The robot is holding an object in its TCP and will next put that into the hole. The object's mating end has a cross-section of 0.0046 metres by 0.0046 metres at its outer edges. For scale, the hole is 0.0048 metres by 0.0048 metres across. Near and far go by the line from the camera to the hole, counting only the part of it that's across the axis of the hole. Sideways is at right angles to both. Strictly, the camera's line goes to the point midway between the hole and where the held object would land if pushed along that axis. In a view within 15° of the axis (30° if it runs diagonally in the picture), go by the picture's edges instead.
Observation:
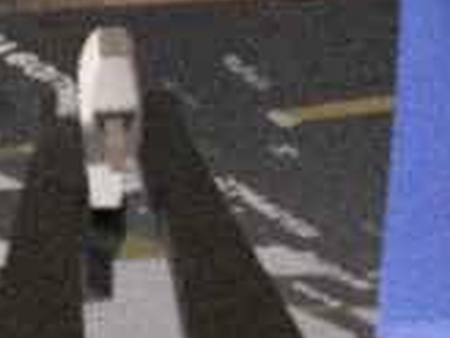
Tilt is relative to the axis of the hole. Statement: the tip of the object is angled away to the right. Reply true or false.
true
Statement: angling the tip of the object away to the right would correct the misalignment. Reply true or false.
false
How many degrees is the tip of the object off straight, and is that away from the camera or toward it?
12°, toward the camera
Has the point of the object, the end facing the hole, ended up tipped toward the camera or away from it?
Toward the camera
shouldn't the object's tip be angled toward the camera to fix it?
no
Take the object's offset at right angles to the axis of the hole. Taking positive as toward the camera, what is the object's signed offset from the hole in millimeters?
-1.9 mm
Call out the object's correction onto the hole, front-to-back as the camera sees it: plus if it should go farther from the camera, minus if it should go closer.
-1.9 mm
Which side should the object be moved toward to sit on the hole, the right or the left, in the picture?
right
